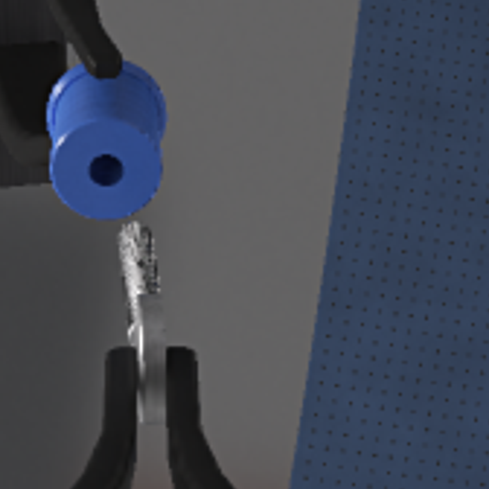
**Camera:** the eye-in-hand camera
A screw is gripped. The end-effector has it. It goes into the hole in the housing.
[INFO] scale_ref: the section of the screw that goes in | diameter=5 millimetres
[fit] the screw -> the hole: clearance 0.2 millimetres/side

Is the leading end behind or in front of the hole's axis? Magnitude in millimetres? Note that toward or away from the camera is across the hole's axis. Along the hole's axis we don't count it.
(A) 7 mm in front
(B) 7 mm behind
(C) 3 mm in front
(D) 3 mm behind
B
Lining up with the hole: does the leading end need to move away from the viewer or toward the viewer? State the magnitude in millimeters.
Toward, 7 mm
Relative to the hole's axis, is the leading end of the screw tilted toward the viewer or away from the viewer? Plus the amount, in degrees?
0 deg
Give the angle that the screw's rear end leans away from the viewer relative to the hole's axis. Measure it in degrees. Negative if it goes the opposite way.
0
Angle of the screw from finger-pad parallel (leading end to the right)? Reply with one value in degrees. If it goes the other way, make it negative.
-4
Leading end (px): [134, 236]
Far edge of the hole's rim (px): [106, 186]
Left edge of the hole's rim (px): [88, 170]
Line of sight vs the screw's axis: 27 deg
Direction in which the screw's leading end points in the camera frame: [-0.08, -0.30, 0.95]
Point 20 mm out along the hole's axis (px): [105, 230]
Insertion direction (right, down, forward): [-0.04, -0.30, 0.95]
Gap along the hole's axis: 8 mm
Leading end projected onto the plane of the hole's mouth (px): [133, 211]
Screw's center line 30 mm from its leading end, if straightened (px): [138, 344]
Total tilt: 2 deg
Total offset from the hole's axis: 8 mm
